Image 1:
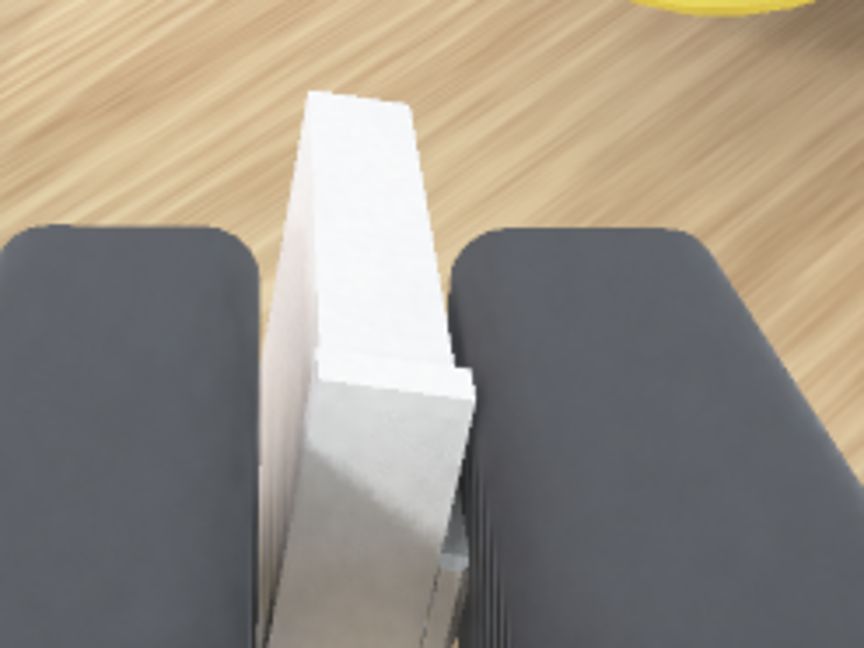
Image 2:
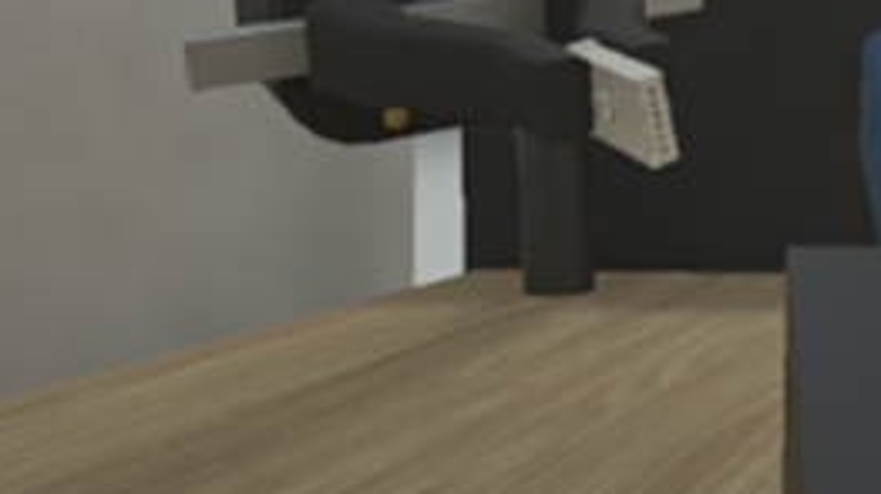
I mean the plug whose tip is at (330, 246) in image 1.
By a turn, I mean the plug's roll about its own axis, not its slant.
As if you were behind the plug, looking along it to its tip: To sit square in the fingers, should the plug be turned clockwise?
No
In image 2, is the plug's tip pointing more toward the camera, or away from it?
Toward
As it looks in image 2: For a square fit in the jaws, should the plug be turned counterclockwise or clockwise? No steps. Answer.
Clockwise
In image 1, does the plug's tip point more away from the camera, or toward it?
Away
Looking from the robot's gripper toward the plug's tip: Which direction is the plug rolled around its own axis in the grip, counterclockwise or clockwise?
Clockwise
